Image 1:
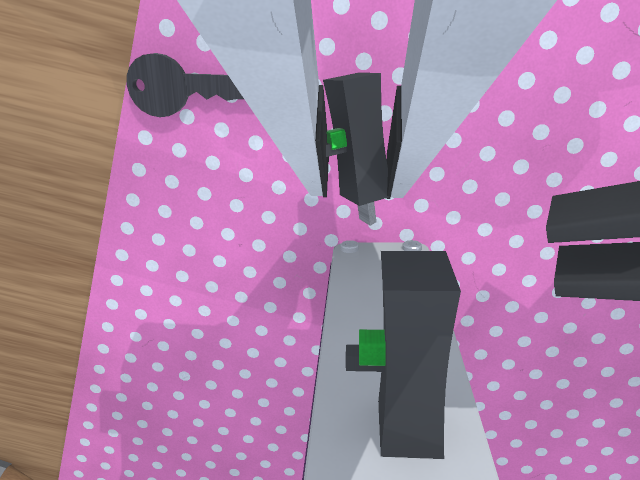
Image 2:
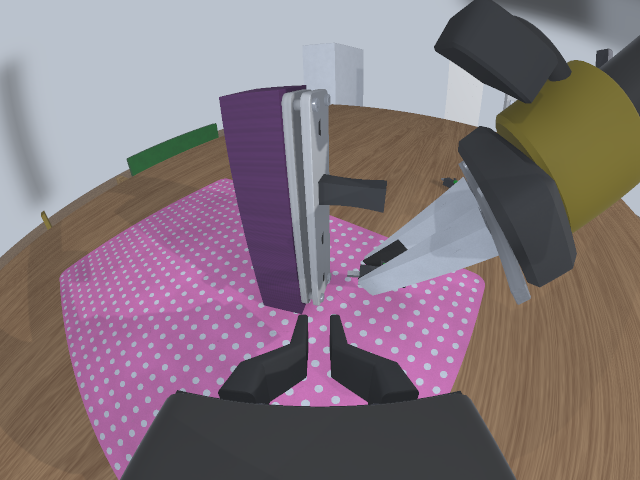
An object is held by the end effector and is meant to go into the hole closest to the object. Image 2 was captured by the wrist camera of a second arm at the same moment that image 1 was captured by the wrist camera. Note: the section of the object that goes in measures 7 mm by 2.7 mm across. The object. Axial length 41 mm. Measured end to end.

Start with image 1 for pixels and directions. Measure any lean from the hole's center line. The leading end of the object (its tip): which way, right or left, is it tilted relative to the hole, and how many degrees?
Right, 7°
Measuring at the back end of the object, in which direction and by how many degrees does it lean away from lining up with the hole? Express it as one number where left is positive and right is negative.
+7°
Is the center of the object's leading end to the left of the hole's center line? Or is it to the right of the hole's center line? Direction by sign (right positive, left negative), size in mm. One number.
-6.3
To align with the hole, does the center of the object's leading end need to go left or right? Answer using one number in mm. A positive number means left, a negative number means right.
-6.3
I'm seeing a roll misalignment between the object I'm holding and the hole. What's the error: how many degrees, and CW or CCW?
27° CCW
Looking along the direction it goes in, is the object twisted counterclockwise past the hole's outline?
Yes.
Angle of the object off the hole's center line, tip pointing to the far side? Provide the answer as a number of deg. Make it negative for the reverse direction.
0
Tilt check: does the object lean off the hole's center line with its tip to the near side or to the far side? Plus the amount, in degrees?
0 degrees
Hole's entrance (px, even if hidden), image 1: (389, 265)
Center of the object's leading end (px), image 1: (368, 221)
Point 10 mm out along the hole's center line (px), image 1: (390, 235)
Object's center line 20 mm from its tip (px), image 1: (360, 154)
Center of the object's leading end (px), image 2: (347, 273)
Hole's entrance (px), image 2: (323, 277)
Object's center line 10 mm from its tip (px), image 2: (362, 275)
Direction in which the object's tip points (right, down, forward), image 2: [-0.99, -0.07, 0.13]
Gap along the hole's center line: 14.7 mm
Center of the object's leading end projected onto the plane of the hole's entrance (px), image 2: (325, 270)
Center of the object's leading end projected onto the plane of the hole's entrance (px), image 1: (368, 266)
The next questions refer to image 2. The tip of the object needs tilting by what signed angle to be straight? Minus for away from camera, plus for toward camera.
-5°
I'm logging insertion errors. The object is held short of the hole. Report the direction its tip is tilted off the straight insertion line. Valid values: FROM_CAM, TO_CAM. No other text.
TO_CAM
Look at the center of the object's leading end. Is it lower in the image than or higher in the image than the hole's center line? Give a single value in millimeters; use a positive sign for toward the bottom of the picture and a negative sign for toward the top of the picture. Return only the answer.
-5.0
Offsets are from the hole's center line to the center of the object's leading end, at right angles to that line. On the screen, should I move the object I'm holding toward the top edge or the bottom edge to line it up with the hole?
bottom
